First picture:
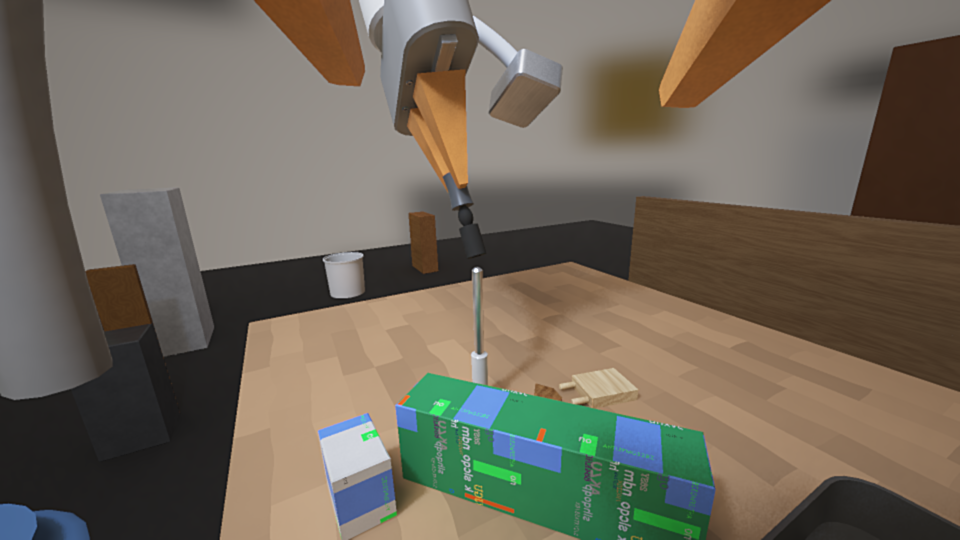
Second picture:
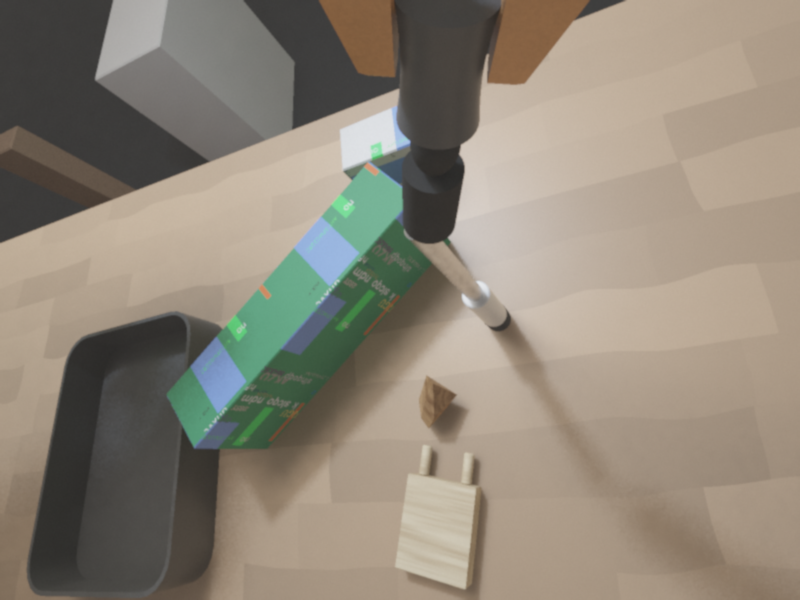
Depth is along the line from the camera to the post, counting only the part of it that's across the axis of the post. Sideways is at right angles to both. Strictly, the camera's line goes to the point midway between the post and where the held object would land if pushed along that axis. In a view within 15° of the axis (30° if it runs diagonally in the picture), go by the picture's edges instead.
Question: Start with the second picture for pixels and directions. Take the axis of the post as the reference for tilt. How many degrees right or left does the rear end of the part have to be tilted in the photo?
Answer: 22° left.
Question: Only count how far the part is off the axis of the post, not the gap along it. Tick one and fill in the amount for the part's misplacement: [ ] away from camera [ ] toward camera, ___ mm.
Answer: Toward camera, 7.2 mm
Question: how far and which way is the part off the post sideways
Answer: 4.2 mm right
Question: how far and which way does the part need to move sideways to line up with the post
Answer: 4.2 mm left
